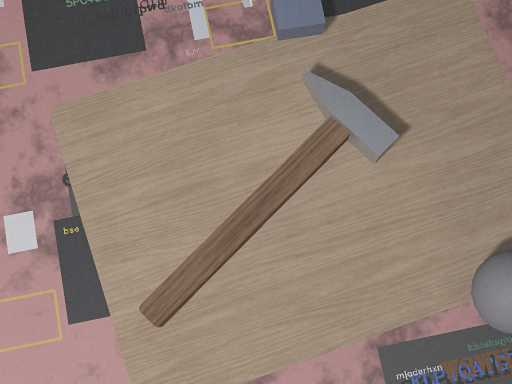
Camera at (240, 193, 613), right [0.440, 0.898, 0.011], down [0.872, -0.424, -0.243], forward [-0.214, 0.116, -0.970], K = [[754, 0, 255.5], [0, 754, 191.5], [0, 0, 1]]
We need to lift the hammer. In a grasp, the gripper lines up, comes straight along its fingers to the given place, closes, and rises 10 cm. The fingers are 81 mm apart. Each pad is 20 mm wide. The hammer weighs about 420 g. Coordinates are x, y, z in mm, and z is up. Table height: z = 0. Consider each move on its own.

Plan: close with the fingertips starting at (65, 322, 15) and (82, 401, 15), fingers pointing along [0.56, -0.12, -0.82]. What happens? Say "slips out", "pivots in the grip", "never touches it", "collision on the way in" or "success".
success

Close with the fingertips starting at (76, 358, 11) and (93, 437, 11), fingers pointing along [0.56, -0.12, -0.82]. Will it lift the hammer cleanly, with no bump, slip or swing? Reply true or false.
false

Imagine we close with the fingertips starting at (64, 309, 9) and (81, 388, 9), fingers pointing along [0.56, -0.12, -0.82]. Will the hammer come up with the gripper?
Yes
